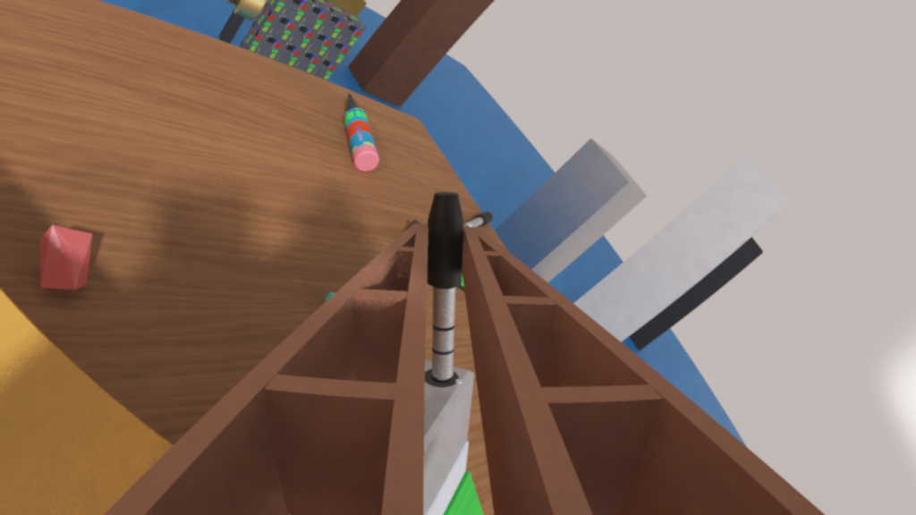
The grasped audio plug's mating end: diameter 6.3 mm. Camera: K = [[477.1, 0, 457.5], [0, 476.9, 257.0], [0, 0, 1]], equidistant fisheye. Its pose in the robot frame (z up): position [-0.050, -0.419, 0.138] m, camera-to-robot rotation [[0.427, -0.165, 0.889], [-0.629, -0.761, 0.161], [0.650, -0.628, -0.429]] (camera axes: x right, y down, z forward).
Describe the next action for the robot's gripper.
Tilt the grasped audio plug's back end 2° right and 3° to the near side, pivoting on its tip. Move the grasped audio plug 7.6 mm to the far side. Then slide it straight in.
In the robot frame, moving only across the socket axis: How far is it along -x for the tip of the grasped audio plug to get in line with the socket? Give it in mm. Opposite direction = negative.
-6.6
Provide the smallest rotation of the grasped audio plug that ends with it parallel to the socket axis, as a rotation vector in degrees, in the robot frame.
[4, -1, 2]
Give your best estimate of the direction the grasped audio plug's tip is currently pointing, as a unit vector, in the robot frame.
[0.06, -0.67, -0.74]
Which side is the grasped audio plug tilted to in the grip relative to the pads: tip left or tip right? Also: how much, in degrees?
right, 2°
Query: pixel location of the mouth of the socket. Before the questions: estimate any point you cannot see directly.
(440, 377)
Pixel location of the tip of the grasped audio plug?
(442, 376)
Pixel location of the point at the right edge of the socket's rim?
(451, 378)
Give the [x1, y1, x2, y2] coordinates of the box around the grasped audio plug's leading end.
[435, 373, 449, 380]
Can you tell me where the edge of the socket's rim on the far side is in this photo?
(441, 371)
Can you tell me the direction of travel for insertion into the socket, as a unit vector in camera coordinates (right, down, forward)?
[-0.07, 0.95, 0.32]
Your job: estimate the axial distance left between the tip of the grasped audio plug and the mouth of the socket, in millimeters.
5.2 mm
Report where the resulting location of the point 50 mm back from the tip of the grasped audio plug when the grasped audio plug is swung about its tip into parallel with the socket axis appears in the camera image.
(453, 213)
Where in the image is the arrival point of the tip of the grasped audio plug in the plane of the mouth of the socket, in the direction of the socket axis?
(441, 390)
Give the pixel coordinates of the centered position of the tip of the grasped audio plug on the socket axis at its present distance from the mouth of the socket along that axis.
(441, 363)
